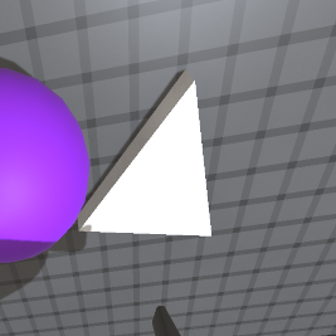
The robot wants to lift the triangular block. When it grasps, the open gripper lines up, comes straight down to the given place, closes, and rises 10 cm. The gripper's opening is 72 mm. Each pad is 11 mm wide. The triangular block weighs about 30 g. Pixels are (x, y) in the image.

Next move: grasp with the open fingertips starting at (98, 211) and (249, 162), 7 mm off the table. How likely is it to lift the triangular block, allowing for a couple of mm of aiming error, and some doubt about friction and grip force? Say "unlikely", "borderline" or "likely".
unlikely
